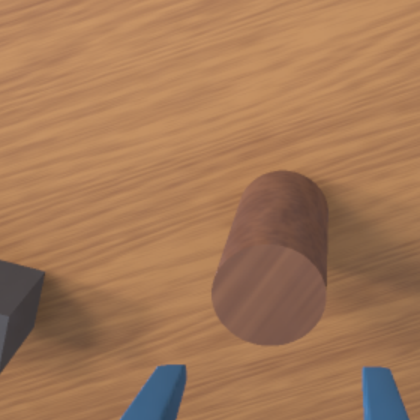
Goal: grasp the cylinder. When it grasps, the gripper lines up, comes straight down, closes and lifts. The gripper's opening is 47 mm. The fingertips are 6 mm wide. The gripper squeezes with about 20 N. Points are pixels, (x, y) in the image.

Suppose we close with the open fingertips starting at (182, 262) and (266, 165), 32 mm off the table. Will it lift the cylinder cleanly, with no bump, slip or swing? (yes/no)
no
